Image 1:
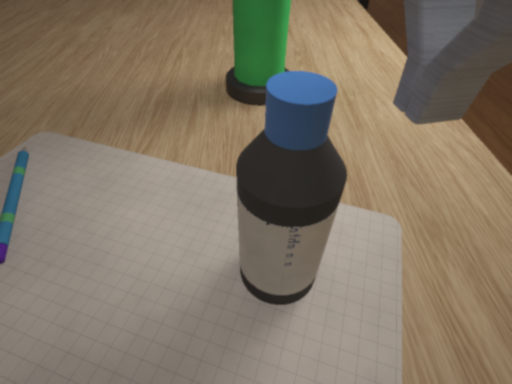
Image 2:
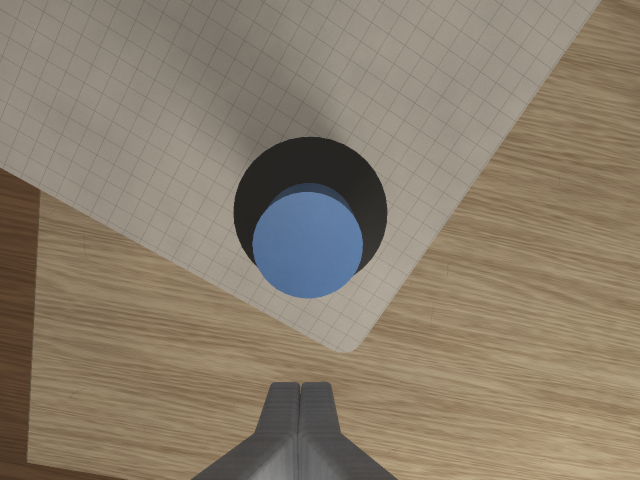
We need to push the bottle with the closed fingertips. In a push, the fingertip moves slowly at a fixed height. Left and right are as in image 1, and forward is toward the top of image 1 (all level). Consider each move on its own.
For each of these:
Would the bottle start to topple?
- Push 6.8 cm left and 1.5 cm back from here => Yes
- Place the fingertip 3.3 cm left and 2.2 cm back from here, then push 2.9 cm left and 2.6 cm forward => Yes
